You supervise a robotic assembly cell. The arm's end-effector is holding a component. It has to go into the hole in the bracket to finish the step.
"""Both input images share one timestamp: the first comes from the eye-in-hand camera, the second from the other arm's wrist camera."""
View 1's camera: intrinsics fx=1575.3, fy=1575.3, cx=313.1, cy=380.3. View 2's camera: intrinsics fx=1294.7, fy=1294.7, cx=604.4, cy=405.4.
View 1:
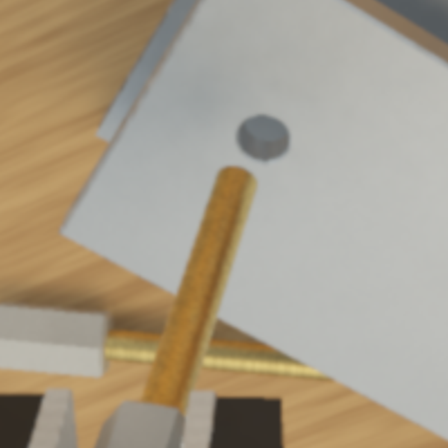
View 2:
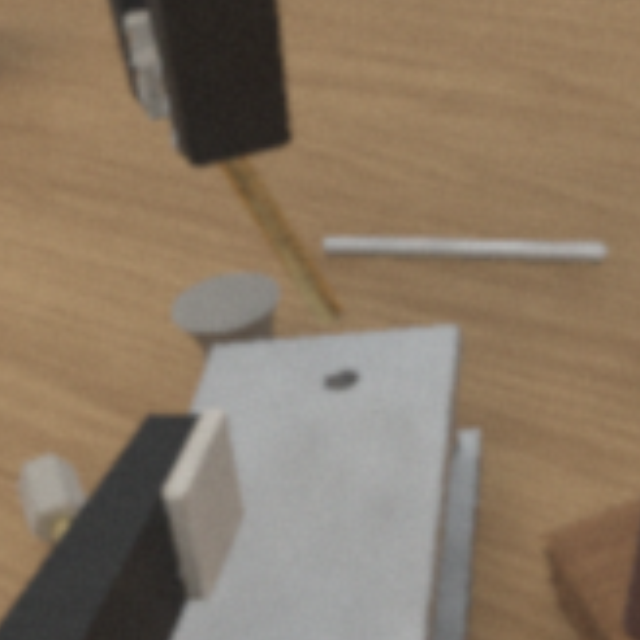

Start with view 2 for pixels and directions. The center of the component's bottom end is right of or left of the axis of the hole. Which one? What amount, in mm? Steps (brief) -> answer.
Tip at (333, 318), hole at (341, 379)
Gap along the axis ≈ 11.1 mm
Pushed straight in, it lands at (347, 371)
Its miss has a component of 7.2 px right
Scale that way ≈ 5.94 px/mm
Offset = 7.2 / 5.94 = 1.2 mm
=> Right, 1.2 mm
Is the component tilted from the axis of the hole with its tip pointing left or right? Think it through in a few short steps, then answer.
Tip at (333, 318)
20 mm back along its center line: (271, 222)
If it were straight, that would be at (306, 213)
The difference has a component of 35.6 px left
At about 6.49 px/mm, that's 35.6 / 6.49 = 5.5 mm
Its rear end leans asin(5.5 / 20) = 16° that way, so its tip points right
=> Right
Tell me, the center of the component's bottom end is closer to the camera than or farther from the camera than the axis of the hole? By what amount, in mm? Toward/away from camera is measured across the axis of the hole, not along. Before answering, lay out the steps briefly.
View 2: tip at (333, 318), hole at (341, 379)
View 1: tip at (238, 175), hole at (263, 139)
Let g be the gap along the axis, d the offset away from view 2's camera, and s the offset to the right in view 2
s ≈ 1.2 mm
In view 2 it looks 10.2 mm out along the axis: 0.82 g + 0.57 d = 10.2
In view 1 it looks -1.8 mm across the axis (right is positive): -1.0 d + 0.07 s = -1.8
Solving: g = 11.1 mm, d = 1.9 mm
=> Farther, 1.9 mm
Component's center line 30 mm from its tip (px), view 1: (168, 393)
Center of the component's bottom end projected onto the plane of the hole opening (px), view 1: (249, 126)
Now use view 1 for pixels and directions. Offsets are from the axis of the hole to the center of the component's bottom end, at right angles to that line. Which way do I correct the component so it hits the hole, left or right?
right
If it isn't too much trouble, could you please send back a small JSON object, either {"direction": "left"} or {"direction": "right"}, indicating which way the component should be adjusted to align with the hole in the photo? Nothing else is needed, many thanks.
{"direction": "right"}
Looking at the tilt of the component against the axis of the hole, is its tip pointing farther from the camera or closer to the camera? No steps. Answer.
Closer
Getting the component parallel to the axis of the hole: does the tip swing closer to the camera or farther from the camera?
Farther
